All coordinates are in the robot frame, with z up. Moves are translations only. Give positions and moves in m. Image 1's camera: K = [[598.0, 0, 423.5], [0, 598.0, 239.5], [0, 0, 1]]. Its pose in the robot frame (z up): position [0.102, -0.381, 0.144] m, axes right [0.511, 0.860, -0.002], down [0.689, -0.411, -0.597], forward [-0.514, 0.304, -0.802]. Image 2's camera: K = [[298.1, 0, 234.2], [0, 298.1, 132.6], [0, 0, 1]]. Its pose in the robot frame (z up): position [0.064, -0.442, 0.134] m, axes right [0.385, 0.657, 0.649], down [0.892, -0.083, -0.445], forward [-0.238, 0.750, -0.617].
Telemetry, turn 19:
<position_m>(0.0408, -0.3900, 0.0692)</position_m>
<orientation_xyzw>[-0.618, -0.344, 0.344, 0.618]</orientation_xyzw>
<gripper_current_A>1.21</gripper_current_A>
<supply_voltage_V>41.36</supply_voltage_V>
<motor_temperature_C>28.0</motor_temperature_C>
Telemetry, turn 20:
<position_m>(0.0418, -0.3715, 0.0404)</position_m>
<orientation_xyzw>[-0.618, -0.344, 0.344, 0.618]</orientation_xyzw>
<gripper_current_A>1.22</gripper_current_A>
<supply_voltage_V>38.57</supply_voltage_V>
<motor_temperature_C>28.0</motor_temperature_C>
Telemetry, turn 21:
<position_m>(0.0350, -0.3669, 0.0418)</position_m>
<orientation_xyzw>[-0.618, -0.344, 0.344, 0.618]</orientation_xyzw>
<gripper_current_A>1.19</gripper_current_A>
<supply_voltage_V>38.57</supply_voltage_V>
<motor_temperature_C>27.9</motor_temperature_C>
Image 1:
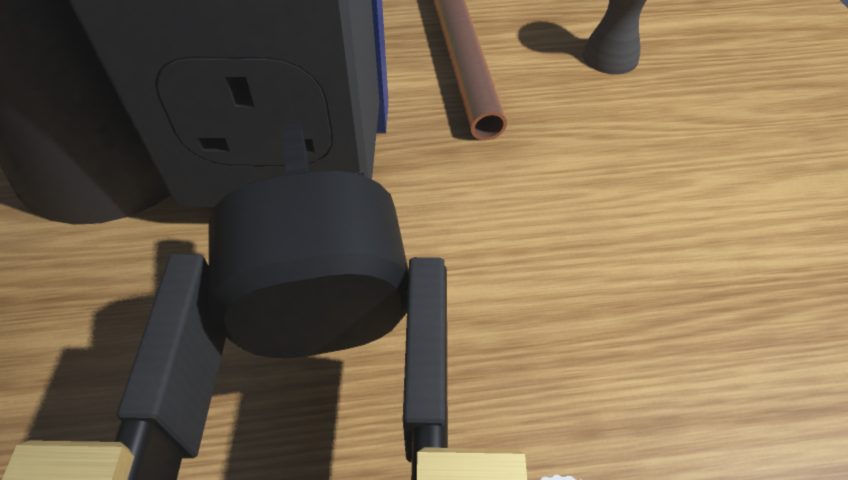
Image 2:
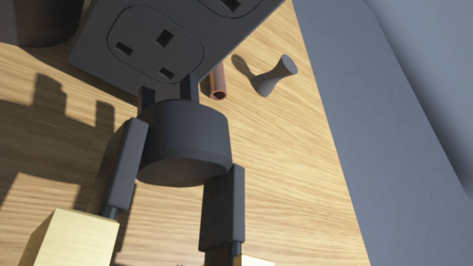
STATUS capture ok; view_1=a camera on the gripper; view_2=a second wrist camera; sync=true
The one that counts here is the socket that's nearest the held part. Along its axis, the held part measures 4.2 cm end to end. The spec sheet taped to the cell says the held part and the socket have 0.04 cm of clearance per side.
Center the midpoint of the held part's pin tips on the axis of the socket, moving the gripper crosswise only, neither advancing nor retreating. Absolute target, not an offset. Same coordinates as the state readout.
(0.0274, -0.3792, 0.0421)
